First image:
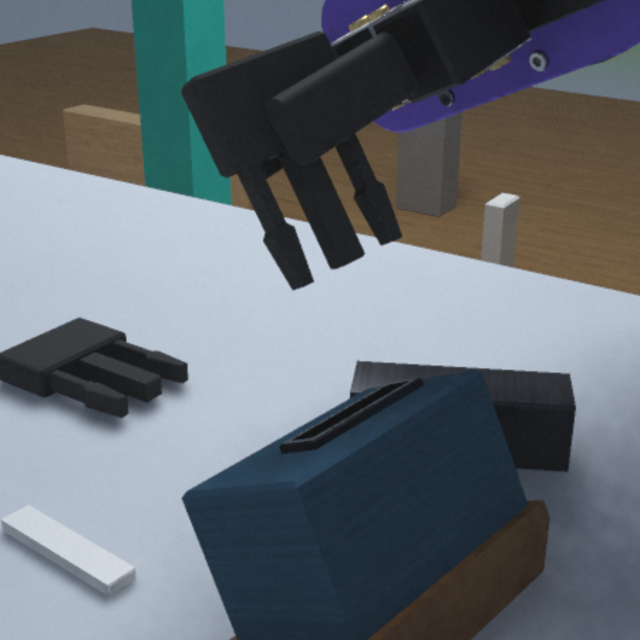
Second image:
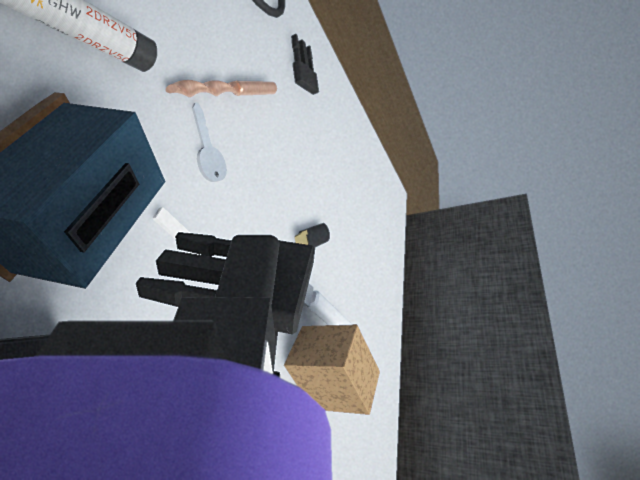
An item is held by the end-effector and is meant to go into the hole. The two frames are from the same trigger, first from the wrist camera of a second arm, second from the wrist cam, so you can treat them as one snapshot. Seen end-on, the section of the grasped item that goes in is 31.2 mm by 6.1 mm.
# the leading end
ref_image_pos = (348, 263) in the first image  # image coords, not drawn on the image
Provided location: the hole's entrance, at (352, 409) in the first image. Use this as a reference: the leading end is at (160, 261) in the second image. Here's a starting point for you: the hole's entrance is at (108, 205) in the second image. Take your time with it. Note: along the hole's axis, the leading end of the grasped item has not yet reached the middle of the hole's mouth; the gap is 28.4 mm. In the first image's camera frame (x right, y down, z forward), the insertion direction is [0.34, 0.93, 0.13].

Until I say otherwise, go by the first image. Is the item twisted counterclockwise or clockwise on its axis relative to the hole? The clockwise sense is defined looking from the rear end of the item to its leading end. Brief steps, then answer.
Across its leading end, its midline runs from (297, 289) to (396, 238)
Matched to the hole, that would run from (307, 285) to (386, 242)
So it's rolled about 16° clockwise
So: clockwise
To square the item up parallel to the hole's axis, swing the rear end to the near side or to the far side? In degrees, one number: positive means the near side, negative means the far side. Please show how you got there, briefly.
If it were straight, the item would be seen about 87° from end-on
It's seen about 87° from end-on
Its rear end leans 87 - 87 = 0°
So: 0
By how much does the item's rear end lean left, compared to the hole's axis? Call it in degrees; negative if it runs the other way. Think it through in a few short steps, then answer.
Leading end at (348, 263)
30 mm back along its center line: (290, 137)
If it were straight, that would be at (301, 132)
The difference has a component of 12.6 px left
At about 4.62 px/mm, that's 12.6 / 4.62 = 2.7 mm
Its rear end leans asin(2.7 / 30) = 5° that way, so its leading end points right
So: 5
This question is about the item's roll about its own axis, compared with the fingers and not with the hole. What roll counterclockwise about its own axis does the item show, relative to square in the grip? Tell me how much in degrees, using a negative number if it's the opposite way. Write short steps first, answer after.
Across its leading end, its midline runs from (297, 289) to (396, 238)
Square in the fingers, that would run from (300, 288) to (393, 240)
So it's rolled about 6° clockwise
So: -6
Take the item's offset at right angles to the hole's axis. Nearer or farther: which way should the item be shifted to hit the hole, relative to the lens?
Nearer
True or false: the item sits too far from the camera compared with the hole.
True
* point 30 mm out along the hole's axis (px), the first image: (303, 275)
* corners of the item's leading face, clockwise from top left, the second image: (178, 231), (181, 245), (139, 298), (135, 282)
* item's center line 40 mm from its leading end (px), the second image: (281, 281)
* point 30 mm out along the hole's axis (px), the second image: (185, 219)
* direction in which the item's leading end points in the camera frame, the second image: [-0.99, -0.16, 0.06]
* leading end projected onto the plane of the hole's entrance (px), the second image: (83, 247)
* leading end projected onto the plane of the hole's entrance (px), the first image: (391, 382)
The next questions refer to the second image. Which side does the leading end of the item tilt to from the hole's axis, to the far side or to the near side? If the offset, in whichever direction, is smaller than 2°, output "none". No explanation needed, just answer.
near side
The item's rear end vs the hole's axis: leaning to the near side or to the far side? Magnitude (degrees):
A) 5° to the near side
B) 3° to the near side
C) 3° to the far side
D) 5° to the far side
D
